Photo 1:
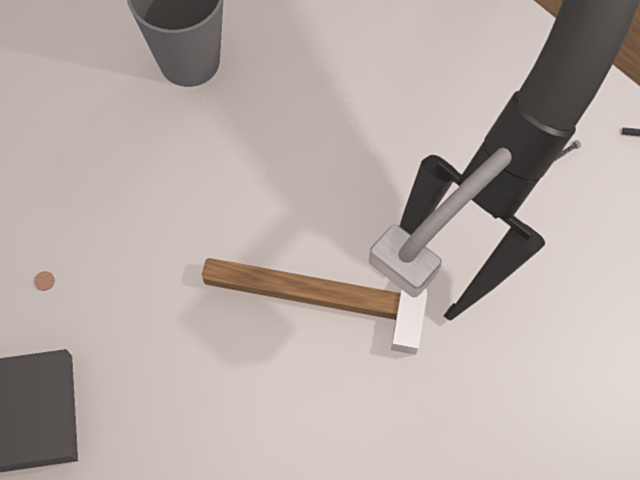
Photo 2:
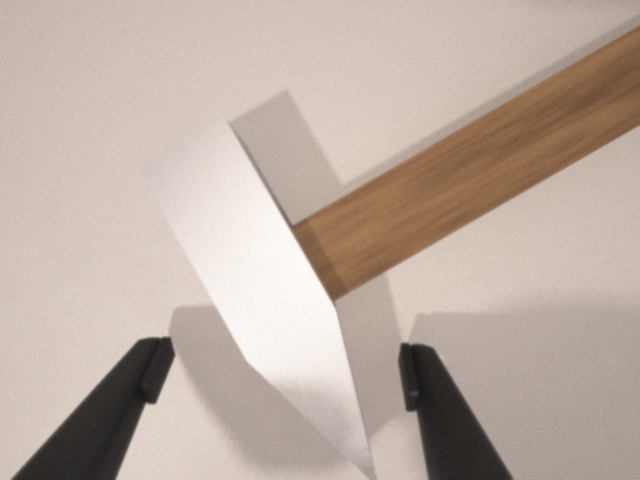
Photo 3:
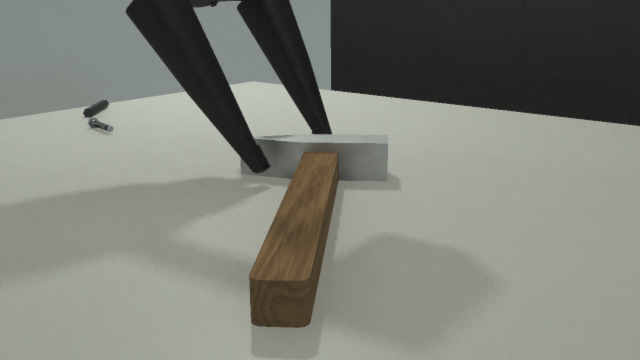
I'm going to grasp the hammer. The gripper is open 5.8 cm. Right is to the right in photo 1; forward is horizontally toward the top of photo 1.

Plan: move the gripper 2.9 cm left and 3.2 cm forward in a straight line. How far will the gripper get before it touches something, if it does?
About 2.2 cm
